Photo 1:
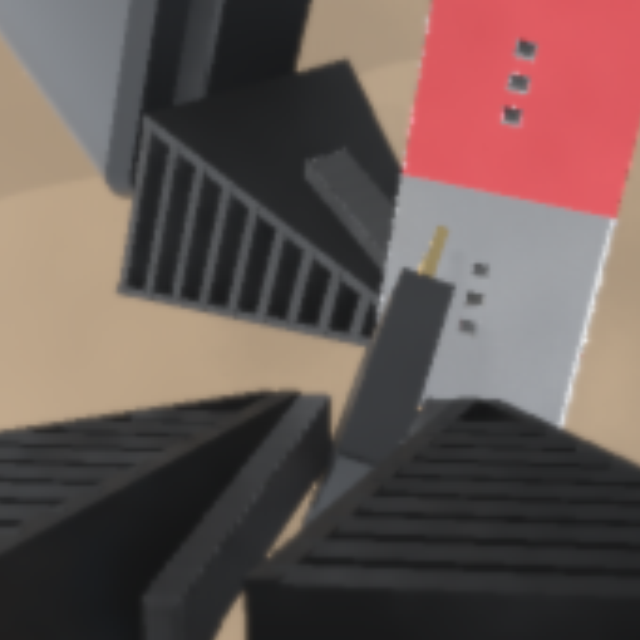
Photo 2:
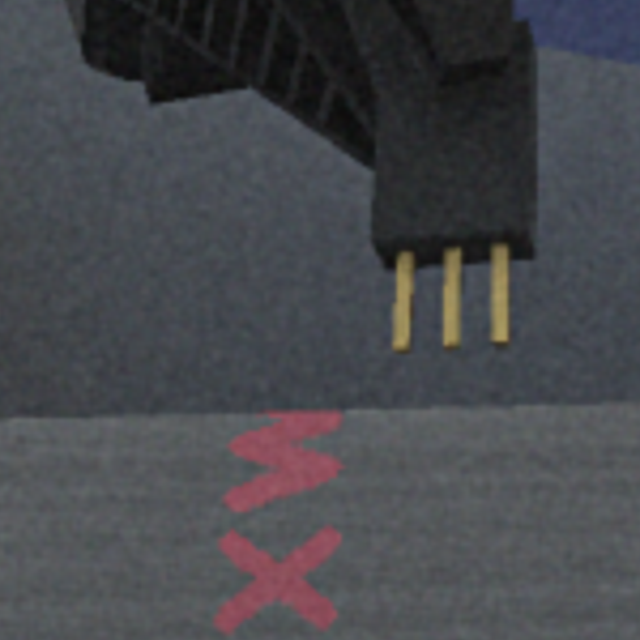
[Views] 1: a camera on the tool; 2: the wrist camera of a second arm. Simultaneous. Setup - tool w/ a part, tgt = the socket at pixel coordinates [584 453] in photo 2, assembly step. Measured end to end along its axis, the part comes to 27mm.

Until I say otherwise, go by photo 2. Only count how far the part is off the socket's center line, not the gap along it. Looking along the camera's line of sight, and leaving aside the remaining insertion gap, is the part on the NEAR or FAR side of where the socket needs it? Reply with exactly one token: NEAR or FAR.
NEAR

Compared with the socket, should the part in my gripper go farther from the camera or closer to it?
It should go farther from the camera.

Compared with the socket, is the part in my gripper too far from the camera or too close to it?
It's too close to the camera.

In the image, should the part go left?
No

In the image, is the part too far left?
Yes

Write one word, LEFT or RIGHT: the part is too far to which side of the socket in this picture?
LEFT

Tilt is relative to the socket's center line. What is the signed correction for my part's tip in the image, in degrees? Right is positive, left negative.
1.9°

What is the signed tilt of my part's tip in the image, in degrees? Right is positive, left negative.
-1.9°

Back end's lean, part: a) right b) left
a
